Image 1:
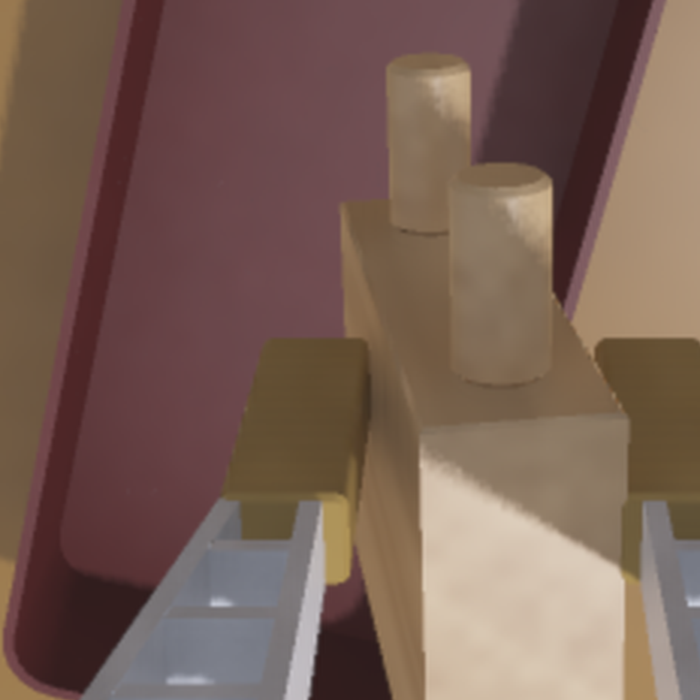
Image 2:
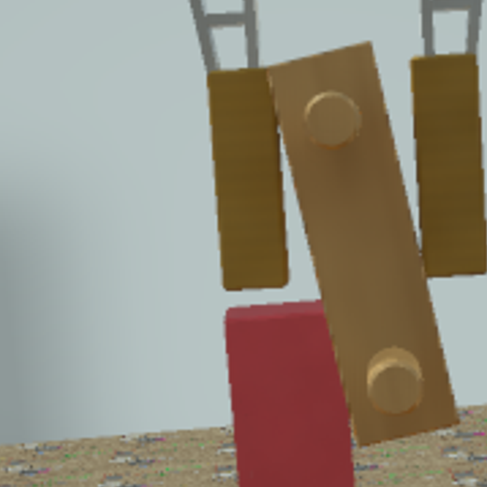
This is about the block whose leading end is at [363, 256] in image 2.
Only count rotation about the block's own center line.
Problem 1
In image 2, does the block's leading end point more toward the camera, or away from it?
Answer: toward
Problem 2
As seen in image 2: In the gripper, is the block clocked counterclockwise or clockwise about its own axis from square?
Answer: counterclockwise
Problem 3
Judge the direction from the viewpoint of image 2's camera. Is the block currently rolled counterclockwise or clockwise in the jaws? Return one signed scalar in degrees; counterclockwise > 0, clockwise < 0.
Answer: 10
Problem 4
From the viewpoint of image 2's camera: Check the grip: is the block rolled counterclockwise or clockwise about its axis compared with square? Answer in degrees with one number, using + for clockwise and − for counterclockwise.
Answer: -10
